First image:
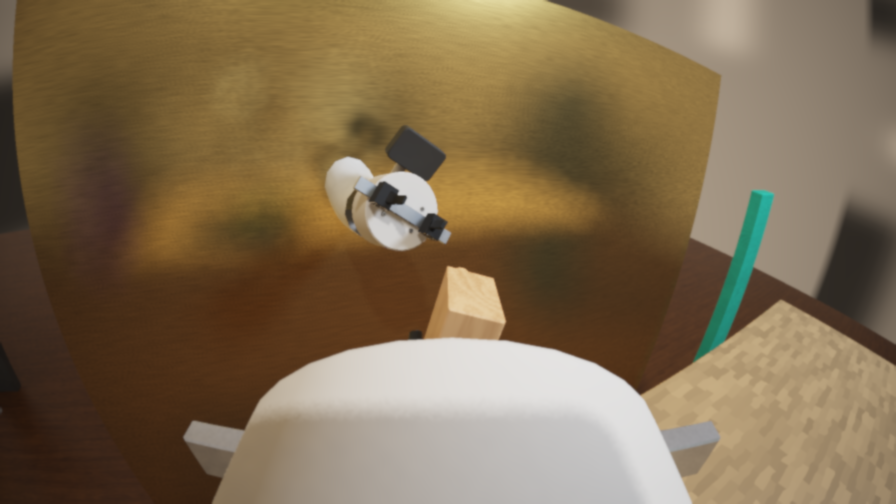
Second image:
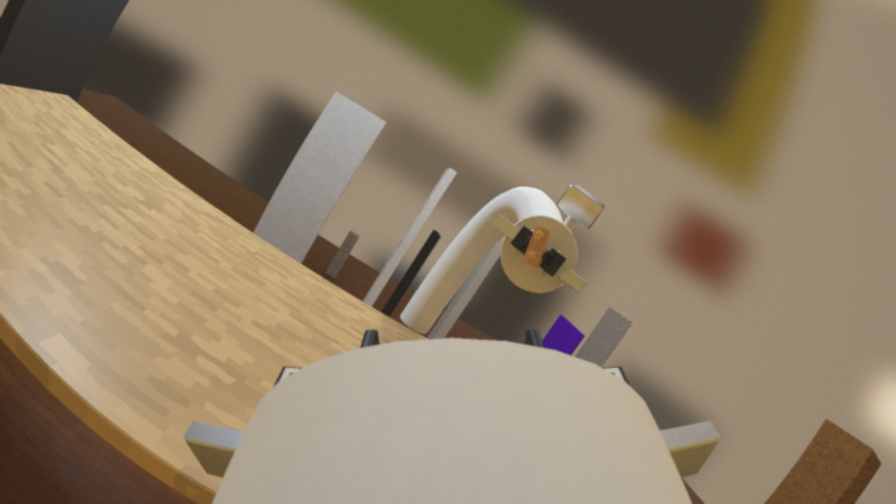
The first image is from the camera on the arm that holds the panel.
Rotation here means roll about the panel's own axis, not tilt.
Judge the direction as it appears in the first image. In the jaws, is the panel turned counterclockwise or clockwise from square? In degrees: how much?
clockwise, 17 degrees
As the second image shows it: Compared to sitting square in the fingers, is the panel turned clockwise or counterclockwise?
counterclockwise
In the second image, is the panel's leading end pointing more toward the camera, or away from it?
toward
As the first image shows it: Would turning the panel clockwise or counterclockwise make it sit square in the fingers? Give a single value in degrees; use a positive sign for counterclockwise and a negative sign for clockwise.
17
